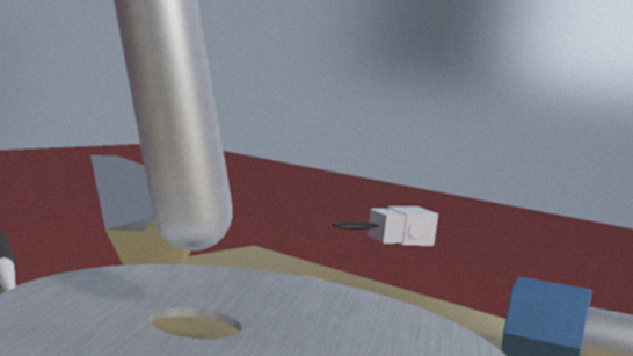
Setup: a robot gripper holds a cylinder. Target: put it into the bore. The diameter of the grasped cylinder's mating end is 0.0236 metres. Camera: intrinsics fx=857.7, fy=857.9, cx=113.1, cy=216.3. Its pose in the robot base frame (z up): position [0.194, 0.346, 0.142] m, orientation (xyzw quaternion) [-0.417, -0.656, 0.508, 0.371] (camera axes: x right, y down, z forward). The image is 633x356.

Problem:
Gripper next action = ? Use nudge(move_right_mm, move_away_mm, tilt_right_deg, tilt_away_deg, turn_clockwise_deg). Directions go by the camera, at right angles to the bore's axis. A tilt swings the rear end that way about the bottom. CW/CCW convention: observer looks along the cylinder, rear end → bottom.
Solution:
nudge(0.8, -2.1, 15, 0, 0)
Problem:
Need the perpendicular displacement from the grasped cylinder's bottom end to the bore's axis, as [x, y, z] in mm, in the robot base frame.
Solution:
[1.8, 1.3, 0.0]
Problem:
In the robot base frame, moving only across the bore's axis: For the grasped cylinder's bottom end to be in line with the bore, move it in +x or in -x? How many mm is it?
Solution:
+x, 1.8 mm
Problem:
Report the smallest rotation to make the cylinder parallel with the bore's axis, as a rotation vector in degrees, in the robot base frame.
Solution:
[-14, -4, 0]
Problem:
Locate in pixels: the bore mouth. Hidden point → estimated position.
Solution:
(195, 322)
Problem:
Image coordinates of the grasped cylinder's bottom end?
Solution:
(199, 248)
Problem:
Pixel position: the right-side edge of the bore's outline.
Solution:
(242, 327)
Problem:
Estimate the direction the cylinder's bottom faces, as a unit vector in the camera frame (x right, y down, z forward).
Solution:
[0.19, 0.97, 0.18]
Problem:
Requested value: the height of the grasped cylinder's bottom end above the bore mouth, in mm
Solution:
22.8 mm
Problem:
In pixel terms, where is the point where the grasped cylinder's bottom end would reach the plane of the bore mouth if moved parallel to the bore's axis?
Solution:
(193, 320)
